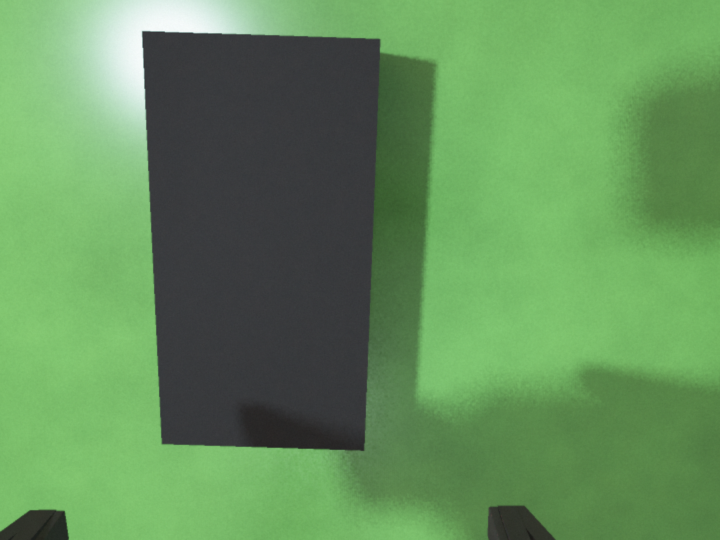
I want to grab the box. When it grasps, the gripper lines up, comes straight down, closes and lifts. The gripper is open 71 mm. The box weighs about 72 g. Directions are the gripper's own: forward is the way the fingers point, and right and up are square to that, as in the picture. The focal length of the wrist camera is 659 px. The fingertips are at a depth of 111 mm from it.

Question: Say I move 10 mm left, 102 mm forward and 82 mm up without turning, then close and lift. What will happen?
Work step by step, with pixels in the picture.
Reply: Open fingertips: (150, 53) and (397, 49)
Their height above the table: 12 mm
Way in: clear.
The fingers overlap it by 35 mm from their tips.
Width at the pads: 55 mm
Once gripped, the pads press on it head-on.
Weight: about 72 g
Center of mass: (274, 238), 54 mm horizontally from the middle of where it's gripped
The pads can hold that.
Answer: It's held firmly, and lifts cleanly.
